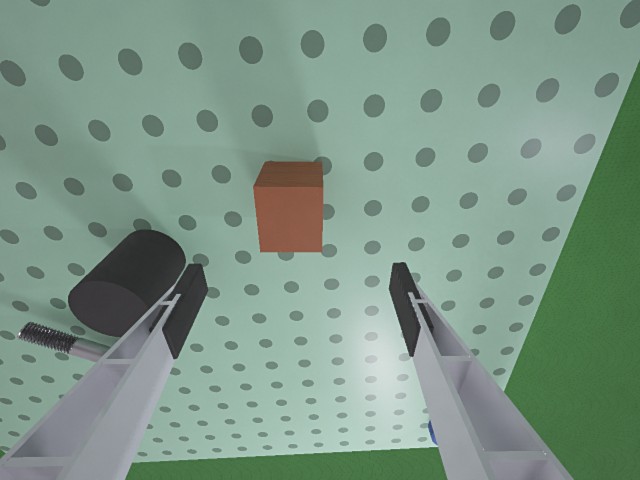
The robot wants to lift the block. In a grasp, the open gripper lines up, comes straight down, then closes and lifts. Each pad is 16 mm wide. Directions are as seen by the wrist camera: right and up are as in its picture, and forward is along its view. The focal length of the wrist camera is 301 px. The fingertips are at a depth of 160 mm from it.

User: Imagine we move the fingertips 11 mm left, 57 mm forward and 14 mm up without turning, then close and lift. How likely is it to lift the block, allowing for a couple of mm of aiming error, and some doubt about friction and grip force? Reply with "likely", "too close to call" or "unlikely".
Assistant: unlikely

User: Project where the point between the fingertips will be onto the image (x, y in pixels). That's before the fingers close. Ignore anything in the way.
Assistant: (288, 247)

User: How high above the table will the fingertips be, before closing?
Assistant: 64 mm
